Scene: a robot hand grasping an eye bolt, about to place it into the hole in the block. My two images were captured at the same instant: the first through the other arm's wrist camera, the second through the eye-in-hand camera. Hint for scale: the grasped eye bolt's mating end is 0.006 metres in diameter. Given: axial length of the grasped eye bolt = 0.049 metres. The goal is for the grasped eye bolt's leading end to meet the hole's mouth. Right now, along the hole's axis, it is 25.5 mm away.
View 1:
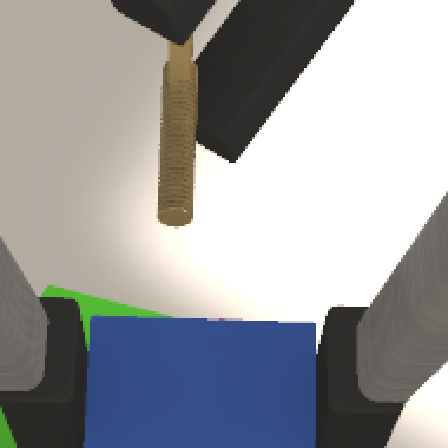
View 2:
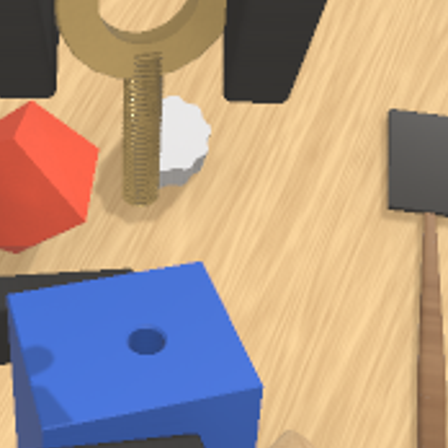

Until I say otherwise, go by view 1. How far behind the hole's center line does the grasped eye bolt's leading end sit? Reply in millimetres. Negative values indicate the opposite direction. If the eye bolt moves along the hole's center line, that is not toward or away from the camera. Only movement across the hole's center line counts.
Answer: 0.2
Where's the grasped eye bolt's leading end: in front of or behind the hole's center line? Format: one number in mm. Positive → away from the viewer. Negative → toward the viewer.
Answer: 0.2
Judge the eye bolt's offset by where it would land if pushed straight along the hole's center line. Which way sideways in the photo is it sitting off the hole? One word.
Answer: left
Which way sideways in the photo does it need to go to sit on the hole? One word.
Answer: right
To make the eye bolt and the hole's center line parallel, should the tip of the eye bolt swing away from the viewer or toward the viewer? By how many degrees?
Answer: 0.3 deg away
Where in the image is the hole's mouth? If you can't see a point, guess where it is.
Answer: (208, 370)
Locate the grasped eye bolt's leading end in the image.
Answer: (175, 218)
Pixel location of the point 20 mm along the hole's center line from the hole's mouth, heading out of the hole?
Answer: (211, 251)
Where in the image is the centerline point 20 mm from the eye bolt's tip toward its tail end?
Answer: (179, 106)
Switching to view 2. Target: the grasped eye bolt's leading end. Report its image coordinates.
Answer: (140, 196)
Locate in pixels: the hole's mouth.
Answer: (146, 339)
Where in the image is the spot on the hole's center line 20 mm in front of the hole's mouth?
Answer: (148, 247)
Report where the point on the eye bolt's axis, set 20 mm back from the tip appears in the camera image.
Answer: (143, 87)
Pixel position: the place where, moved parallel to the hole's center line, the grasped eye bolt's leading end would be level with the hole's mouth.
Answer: (137, 314)
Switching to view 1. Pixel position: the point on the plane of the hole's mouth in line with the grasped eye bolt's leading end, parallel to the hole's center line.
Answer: (169, 369)
